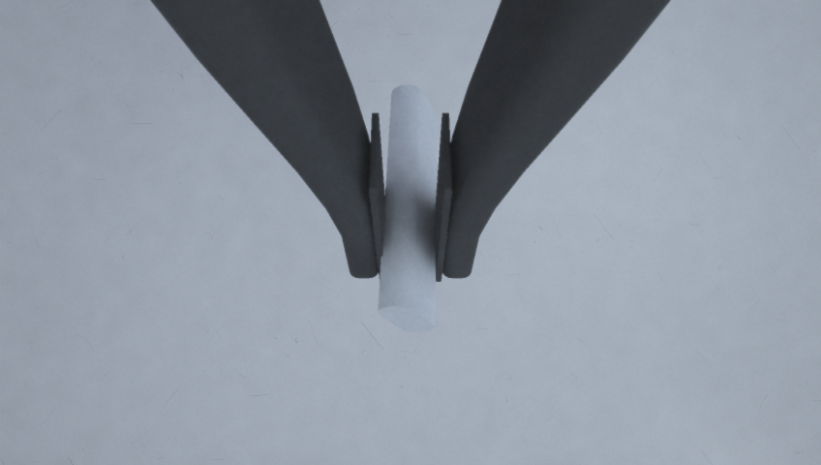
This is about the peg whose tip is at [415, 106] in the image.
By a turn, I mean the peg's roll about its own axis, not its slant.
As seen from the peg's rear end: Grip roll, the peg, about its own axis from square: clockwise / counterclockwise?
counterclockwise
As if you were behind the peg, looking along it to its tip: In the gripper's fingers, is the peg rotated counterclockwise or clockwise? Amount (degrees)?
counterclockwise, 24°
